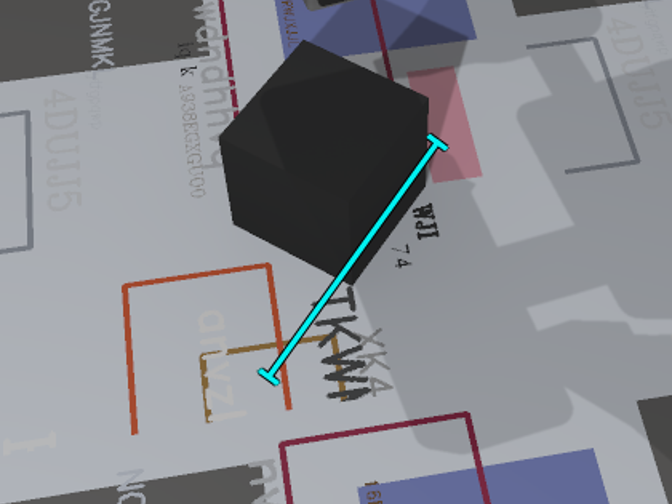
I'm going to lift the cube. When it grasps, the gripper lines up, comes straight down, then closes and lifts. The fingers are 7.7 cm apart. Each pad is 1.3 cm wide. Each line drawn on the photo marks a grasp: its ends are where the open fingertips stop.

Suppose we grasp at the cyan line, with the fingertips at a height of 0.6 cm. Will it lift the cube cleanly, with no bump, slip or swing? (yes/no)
yes
